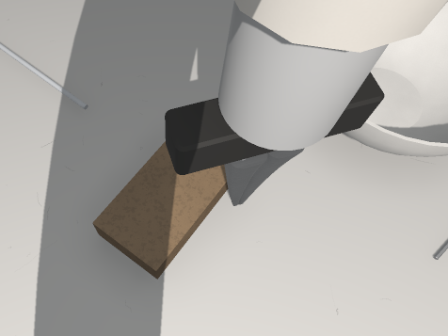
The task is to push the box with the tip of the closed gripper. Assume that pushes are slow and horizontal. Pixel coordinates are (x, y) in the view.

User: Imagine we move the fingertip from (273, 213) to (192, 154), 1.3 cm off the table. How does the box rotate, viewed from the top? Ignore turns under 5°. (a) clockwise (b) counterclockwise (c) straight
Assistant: b

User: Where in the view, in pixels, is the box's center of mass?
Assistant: (171, 196)

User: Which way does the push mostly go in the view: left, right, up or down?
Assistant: left
